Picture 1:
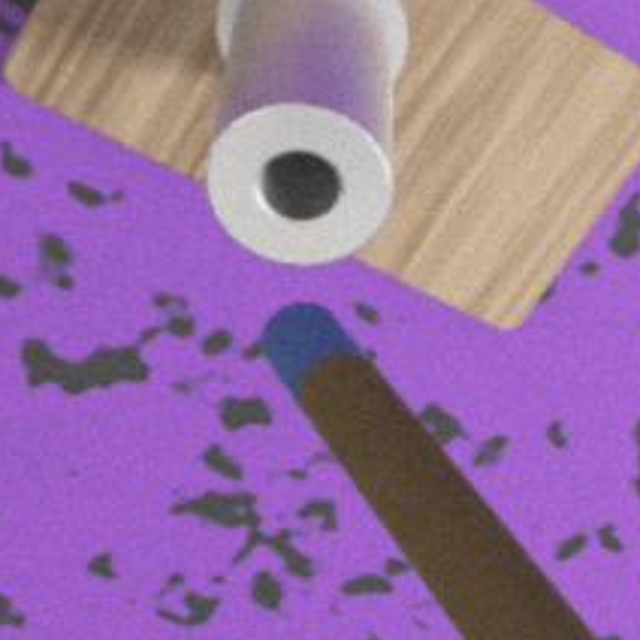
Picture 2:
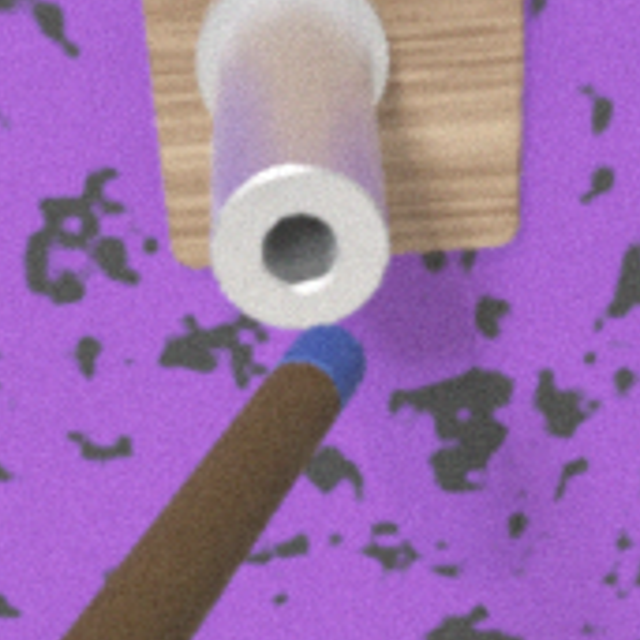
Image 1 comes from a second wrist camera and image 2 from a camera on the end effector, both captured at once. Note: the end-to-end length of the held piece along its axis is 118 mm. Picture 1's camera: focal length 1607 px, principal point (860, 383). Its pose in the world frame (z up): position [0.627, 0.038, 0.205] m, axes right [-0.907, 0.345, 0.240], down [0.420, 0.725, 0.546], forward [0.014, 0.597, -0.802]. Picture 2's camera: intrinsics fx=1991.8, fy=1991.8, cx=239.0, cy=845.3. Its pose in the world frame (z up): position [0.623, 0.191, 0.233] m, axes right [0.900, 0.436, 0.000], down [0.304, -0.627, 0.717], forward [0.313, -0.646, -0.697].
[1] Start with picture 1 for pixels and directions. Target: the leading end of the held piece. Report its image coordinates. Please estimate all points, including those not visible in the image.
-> (297, 333)

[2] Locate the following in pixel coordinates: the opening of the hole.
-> (299, 188)

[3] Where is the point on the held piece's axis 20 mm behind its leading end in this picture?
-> (373, 434)

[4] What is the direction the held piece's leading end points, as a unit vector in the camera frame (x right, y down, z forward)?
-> [-0.56, -0.44, 0.70]

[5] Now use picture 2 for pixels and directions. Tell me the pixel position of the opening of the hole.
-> (300, 252)

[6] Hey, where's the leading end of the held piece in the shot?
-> (330, 359)

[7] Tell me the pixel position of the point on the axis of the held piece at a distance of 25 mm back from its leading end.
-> (261, 454)

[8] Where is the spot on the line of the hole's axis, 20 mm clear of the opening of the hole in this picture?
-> (304, 360)

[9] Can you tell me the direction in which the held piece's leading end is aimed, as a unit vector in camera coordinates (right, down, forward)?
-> [0.26, -0.51, 0.82]

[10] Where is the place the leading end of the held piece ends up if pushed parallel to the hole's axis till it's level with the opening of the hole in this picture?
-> (322, 232)

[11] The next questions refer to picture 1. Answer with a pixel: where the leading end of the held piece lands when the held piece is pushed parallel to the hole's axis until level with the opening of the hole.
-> (306, 215)

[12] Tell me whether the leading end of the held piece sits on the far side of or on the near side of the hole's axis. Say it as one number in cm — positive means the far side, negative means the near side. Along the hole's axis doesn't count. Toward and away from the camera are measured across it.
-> 0.30

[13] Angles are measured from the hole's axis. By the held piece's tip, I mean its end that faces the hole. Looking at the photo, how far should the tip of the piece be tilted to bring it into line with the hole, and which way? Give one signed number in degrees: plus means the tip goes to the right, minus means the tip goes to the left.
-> 19°

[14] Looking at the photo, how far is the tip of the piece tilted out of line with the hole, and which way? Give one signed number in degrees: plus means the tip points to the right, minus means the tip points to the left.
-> -19°

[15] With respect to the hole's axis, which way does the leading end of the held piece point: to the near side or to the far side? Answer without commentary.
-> Far side

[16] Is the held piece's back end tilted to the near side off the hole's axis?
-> Yes

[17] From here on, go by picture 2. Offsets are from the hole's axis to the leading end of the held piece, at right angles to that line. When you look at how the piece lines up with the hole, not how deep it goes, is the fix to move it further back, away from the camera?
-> Yes
